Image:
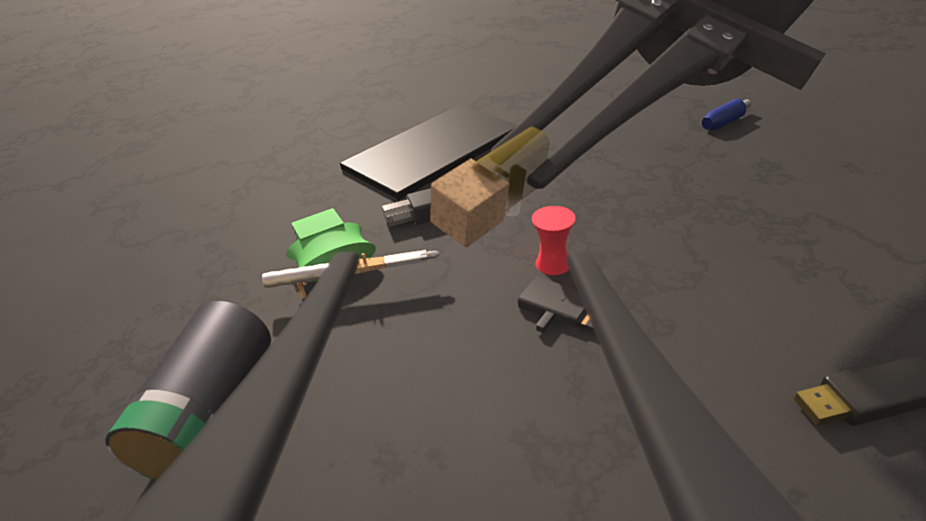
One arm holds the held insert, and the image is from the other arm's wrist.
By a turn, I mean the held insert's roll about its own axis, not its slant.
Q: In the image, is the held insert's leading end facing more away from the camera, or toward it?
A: toward
